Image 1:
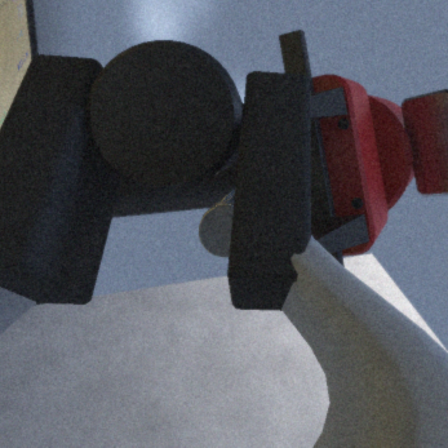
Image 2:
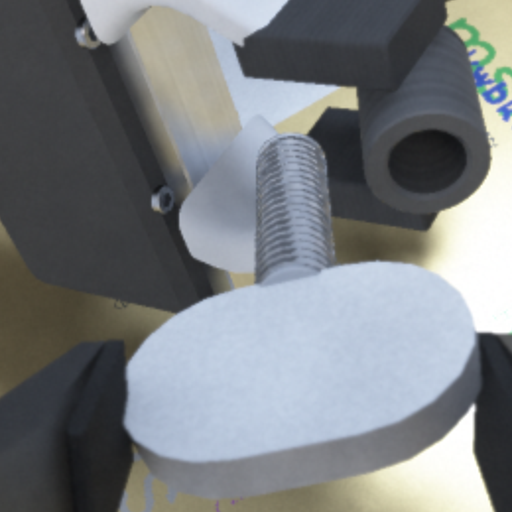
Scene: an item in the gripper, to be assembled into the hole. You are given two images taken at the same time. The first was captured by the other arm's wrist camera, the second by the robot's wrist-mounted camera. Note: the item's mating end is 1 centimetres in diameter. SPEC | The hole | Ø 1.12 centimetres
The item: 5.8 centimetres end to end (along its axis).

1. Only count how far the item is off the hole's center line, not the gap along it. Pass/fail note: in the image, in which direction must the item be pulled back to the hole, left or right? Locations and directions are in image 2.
Right
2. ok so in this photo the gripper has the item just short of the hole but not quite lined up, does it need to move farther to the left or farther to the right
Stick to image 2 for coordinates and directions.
farther to the right
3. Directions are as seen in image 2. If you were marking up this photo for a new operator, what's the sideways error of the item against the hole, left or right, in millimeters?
Left, 19.0 mm
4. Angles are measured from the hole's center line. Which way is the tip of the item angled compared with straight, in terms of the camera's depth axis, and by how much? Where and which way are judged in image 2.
Away from the camera, 5°
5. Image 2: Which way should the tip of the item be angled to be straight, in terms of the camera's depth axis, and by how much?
Toward the camera, 5°
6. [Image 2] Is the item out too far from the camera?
No
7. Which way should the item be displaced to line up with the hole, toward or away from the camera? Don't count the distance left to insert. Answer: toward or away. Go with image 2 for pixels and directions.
away
